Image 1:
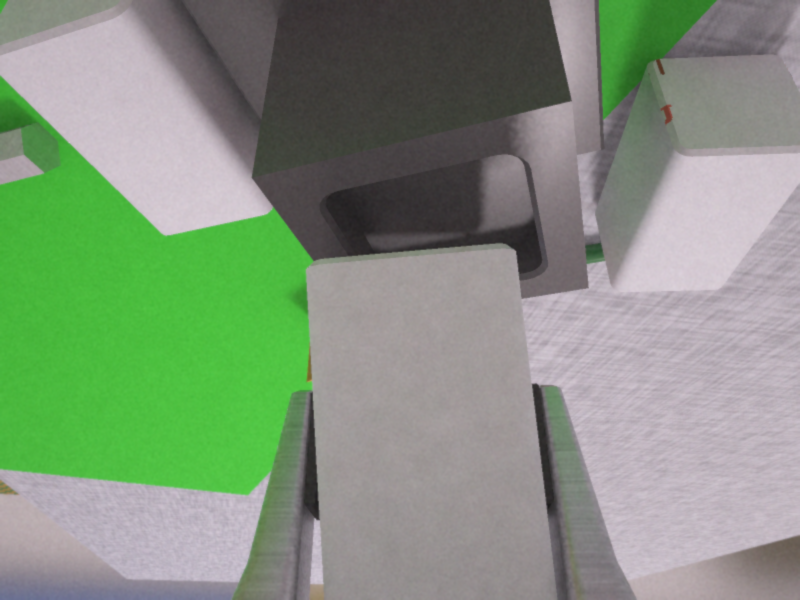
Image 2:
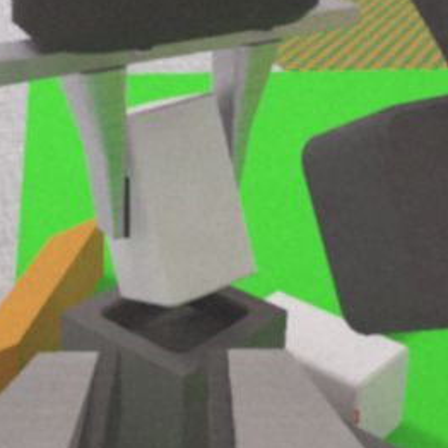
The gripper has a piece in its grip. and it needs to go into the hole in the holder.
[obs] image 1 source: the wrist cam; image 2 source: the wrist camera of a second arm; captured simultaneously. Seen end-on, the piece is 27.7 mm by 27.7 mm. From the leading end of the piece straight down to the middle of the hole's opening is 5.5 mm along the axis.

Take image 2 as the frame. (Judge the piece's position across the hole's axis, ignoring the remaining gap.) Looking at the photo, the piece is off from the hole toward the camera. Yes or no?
No

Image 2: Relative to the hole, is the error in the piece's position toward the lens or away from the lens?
Away from the lens

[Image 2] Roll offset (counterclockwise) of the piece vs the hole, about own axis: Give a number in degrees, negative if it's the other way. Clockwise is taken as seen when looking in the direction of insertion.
-15

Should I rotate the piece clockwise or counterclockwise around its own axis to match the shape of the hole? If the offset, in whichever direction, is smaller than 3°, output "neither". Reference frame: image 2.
counterclockwise

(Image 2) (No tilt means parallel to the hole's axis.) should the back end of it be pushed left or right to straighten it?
right

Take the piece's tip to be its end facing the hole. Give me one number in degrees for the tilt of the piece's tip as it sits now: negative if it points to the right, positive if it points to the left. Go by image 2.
-15°

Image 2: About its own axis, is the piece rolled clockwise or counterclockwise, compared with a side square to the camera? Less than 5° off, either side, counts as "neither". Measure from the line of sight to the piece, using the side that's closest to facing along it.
counterclockwise

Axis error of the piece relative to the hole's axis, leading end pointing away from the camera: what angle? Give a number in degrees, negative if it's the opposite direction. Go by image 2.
-16

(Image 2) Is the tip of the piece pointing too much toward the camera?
Yes

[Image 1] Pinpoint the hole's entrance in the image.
(441,239)

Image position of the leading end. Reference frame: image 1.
(410,273)

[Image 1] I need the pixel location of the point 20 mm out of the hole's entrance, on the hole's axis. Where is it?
(446,357)

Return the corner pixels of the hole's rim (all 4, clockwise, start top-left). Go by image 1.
(318,199), (521,154), (545,273), (383,301)

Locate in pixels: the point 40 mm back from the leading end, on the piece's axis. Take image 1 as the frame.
(435,555)

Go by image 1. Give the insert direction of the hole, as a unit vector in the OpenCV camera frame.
[0.00, -0.85, 0.52]

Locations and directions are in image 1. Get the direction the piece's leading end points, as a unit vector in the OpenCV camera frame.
[-0.08, -0.98, 0.18]

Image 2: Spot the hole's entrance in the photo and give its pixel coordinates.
(175,311)

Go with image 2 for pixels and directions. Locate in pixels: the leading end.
(188,286)

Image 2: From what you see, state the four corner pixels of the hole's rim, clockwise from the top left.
(97,312), (170,274), (252,310), (180,354)

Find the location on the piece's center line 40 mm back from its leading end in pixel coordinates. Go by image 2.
(152,136)

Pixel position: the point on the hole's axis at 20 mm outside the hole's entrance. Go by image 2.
(176,241)

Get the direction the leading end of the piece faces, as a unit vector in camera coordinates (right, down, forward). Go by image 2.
[0.23, 0.97, 0.09]

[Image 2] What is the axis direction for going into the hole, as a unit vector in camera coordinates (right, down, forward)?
[-0.02, 0.93, 0.36]

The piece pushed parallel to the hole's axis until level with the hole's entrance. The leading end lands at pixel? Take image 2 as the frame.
(188,305)

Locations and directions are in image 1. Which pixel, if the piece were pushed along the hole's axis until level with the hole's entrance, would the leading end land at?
(410,244)

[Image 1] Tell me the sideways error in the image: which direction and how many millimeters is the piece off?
Left, 4.7 mm

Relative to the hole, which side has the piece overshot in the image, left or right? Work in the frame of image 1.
Left

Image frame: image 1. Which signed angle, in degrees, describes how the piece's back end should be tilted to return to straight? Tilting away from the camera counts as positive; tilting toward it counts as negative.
-21°

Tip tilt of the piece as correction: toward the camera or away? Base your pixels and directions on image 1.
As correction, the tip should be tilted 21° away from the camera.
